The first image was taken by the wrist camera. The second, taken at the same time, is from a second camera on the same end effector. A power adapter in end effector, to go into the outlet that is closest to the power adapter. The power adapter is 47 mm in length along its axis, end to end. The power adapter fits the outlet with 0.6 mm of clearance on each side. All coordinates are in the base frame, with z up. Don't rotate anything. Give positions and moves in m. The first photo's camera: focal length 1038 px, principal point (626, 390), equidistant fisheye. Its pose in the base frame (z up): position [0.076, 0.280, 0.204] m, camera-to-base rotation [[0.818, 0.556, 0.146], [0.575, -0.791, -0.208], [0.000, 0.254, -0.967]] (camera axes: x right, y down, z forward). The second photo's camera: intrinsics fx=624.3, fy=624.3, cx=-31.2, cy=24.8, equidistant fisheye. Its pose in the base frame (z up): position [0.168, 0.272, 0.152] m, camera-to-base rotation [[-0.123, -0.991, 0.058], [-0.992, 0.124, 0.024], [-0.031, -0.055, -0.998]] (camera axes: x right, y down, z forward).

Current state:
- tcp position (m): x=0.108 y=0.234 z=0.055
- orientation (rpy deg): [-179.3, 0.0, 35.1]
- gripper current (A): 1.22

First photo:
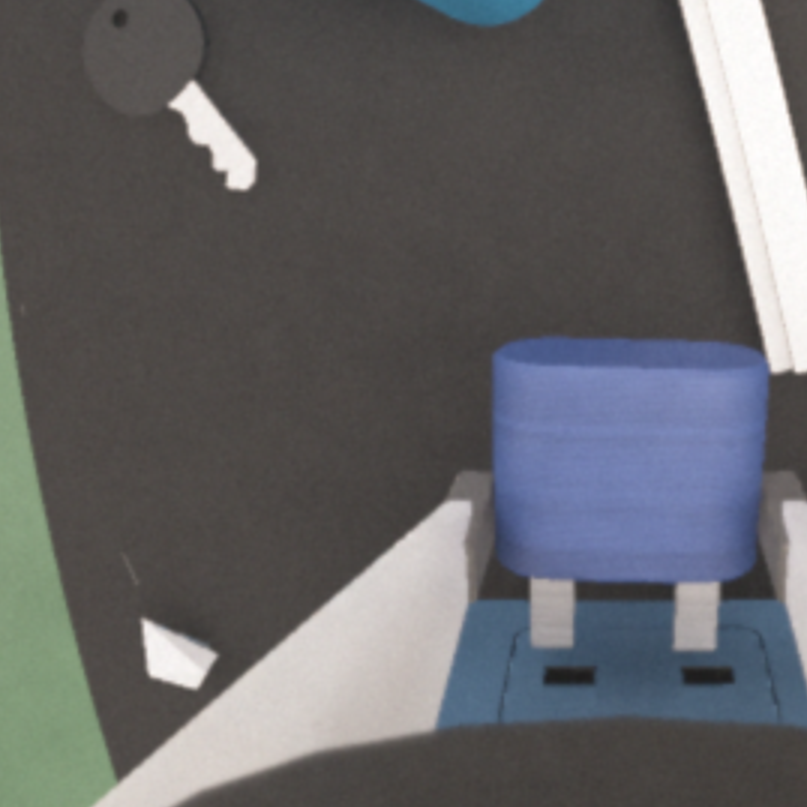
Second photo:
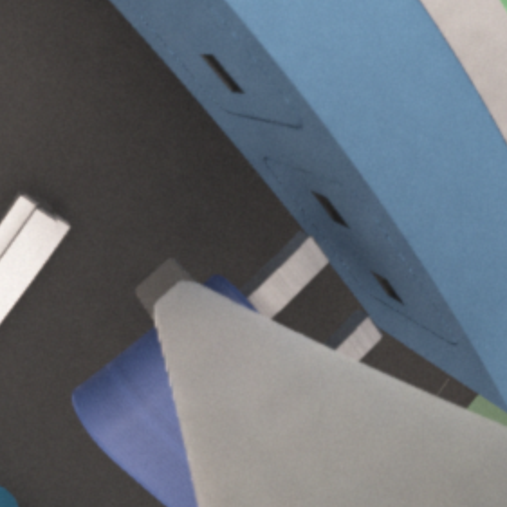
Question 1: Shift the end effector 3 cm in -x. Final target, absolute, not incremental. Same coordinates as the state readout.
x=0.078 y=0.234 z=0.055
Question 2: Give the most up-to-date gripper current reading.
1.22 A
